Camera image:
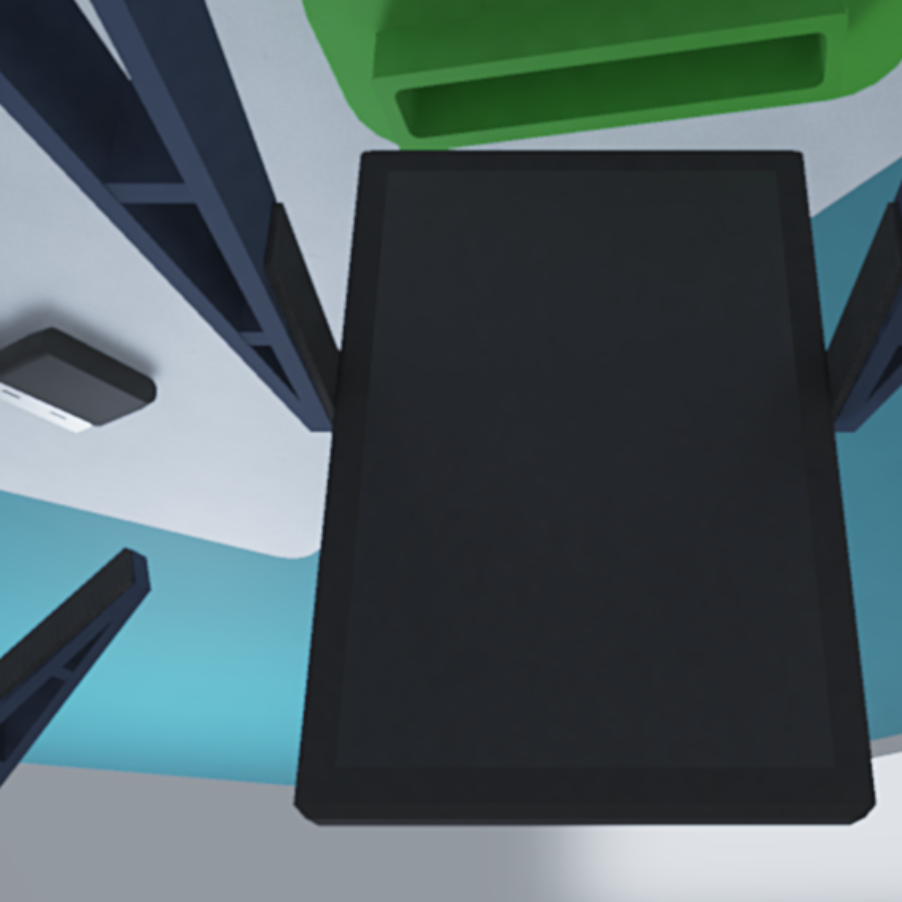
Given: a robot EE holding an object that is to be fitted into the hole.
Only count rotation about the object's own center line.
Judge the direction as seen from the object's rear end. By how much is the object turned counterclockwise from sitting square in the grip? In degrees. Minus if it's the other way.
0
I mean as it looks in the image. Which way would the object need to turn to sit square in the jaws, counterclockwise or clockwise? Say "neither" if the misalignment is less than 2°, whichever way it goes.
neither
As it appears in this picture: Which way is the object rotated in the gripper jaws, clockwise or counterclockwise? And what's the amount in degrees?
0°
